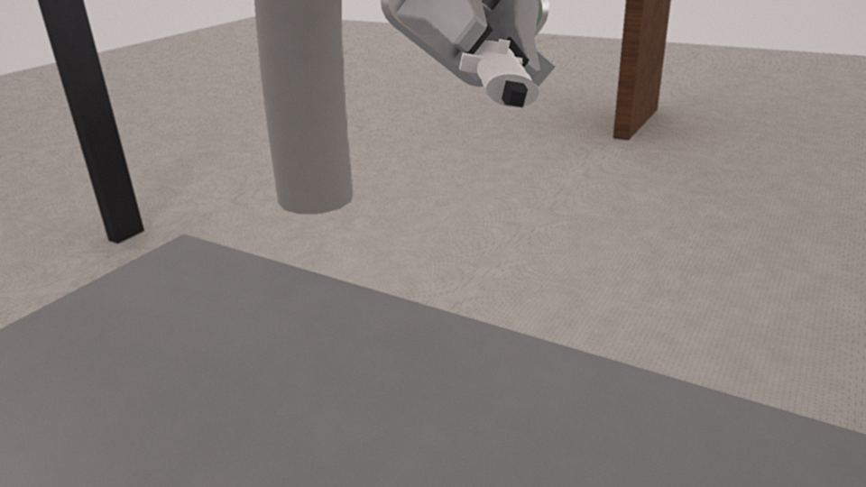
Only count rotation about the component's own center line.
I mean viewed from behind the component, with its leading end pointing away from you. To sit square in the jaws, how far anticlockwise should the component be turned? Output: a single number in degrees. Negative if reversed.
28
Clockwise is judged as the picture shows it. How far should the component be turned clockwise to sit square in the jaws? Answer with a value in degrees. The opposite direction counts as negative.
28
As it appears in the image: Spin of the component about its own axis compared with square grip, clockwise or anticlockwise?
anticlockwise
